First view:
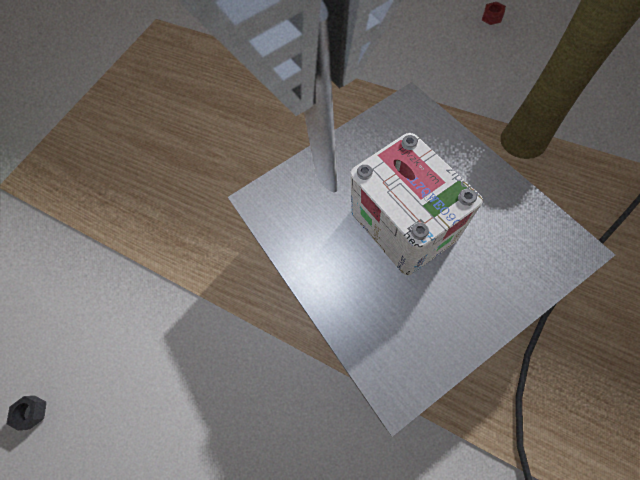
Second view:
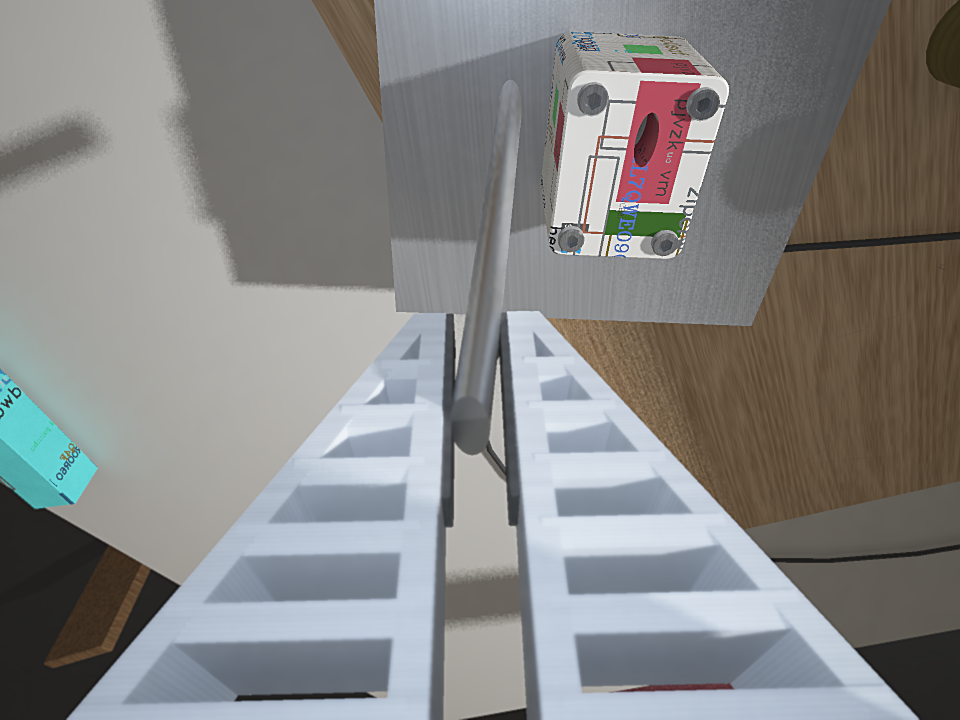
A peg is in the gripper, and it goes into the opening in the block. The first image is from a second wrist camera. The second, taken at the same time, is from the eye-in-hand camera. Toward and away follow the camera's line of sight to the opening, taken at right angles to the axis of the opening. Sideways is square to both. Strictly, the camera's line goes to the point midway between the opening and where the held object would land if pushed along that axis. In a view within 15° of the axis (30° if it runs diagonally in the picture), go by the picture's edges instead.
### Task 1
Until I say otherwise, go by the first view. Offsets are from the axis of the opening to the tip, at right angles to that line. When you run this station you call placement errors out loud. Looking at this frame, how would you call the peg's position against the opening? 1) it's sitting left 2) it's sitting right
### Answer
1
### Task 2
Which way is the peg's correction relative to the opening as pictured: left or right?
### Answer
Right
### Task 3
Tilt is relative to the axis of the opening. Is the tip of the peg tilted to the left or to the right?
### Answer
The tip is tilted to the left.
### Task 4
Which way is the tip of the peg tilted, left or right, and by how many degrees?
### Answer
Left, 2 degrees
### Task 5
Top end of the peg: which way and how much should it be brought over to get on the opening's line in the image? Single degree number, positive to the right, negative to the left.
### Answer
-2°
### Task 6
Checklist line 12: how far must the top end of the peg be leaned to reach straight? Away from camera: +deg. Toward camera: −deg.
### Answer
9°
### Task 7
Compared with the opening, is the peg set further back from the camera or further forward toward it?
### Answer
Further forward
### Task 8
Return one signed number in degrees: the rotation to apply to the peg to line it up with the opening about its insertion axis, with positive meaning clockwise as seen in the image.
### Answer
3
